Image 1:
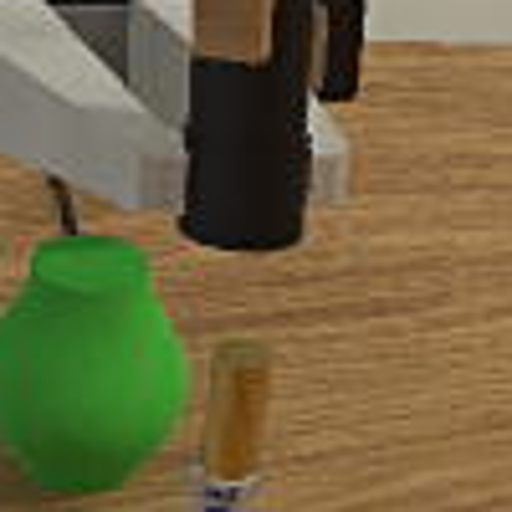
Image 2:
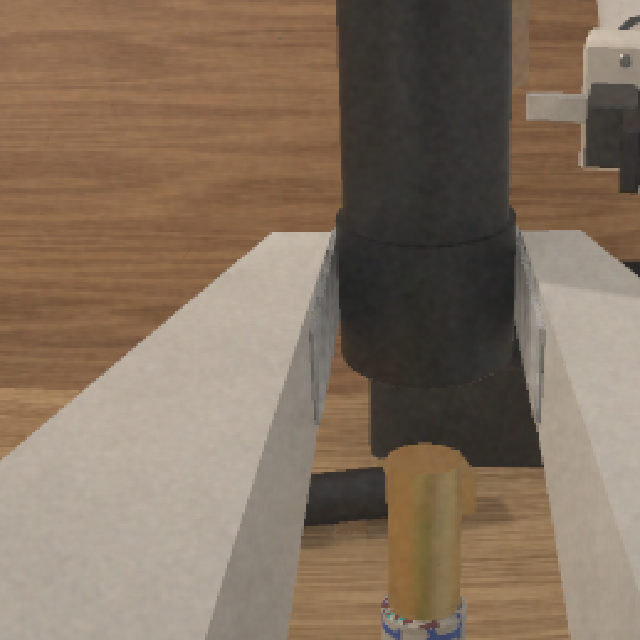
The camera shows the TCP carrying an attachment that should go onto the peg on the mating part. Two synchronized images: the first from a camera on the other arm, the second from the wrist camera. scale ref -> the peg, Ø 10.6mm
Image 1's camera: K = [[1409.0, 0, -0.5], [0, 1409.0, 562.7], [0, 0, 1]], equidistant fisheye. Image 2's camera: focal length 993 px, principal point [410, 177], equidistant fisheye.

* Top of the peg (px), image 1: [244, 353]
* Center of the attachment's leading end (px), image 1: [239, 232]
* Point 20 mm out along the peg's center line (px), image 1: [258, 252]
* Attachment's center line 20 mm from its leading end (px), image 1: [247, 119]
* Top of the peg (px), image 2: [424, 458]
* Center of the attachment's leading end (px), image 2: [427, 348]
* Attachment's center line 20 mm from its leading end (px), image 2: [425, 198]
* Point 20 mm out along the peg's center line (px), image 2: [425, 324]
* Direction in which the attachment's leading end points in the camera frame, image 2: [0.01, 0.95, 0.30]
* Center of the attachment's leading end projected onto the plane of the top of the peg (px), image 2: [426, 485]
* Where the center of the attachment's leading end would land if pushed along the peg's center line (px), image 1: [227, 327]

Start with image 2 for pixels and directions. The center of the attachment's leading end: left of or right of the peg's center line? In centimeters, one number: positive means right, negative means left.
0.02

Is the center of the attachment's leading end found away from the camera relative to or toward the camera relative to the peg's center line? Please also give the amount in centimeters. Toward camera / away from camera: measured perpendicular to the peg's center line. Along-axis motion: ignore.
0.85 cm toward

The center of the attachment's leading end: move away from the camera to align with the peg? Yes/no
Yes

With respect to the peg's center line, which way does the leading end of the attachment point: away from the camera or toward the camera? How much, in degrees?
9 deg away

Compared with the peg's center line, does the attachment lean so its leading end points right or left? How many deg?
1 deg right

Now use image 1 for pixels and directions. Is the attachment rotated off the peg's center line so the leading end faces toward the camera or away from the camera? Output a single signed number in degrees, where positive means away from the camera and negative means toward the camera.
-9

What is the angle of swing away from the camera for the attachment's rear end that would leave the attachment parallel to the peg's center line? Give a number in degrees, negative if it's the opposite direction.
-9
